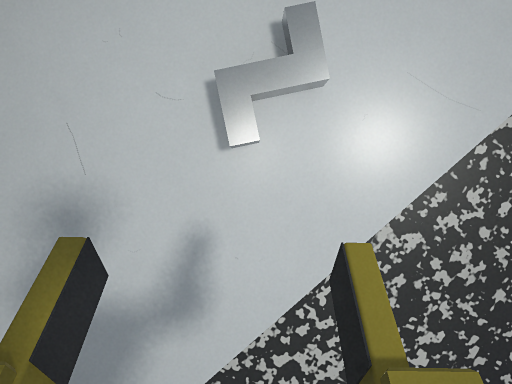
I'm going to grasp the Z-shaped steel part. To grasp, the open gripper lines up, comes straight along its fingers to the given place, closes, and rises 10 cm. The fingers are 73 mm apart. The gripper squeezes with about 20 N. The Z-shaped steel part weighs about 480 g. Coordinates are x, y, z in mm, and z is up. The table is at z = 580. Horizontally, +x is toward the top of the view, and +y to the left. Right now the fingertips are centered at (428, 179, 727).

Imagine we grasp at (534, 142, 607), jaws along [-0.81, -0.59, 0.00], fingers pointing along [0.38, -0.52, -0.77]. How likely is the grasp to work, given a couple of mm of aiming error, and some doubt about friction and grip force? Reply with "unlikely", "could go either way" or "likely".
unlikely
